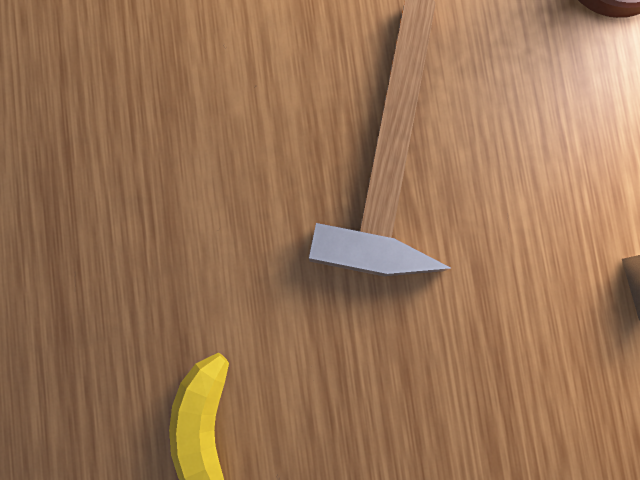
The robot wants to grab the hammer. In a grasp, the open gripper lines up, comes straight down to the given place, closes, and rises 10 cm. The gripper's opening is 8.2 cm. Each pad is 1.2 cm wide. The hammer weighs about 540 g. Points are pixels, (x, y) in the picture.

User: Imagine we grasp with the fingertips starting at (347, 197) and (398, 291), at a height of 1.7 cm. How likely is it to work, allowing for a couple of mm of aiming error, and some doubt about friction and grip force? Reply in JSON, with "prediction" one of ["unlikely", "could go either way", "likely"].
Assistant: {"prediction": "likely"}
